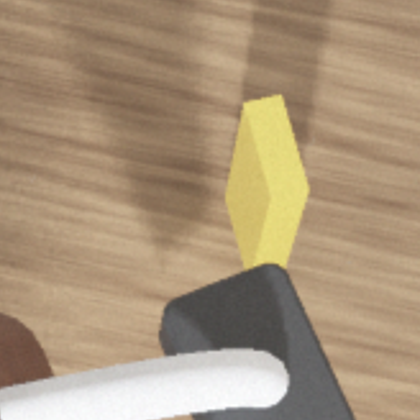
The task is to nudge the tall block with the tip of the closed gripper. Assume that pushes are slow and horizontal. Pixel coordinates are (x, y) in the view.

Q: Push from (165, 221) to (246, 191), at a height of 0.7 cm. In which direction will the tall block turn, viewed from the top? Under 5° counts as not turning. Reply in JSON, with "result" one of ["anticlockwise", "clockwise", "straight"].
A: {"result": "clockwise"}
